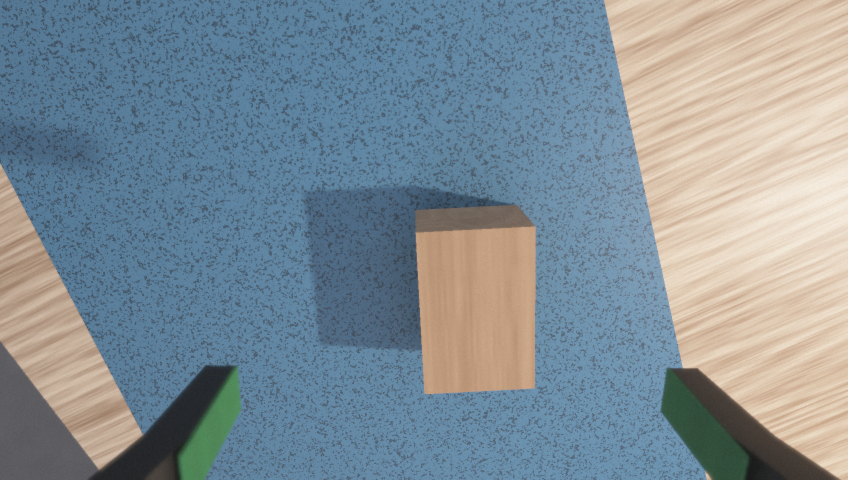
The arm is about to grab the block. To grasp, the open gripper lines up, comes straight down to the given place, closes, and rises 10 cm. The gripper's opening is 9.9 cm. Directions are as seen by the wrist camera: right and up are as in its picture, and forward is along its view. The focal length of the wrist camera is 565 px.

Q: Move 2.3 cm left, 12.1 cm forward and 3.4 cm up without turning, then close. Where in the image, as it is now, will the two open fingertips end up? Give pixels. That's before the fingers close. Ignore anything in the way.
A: (277, 240) and (498, 242)

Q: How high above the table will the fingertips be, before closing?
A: 2.4 cm

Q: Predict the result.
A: A finger hits the block on the way in.

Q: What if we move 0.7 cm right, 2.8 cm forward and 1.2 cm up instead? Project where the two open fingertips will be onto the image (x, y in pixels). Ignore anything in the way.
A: (296, 317) and (644, 319)
